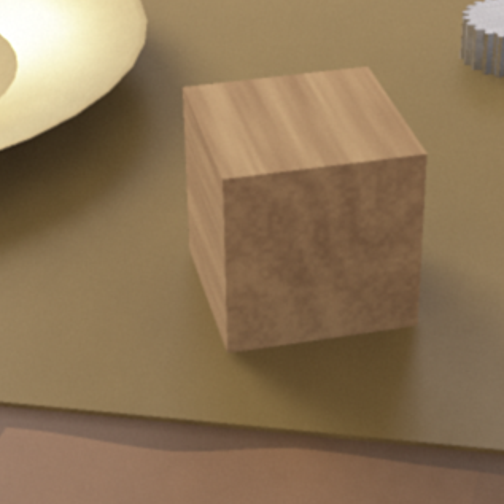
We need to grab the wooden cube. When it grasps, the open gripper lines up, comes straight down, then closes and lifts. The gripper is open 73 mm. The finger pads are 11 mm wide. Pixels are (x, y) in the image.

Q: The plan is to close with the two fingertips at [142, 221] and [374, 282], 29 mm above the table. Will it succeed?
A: No.
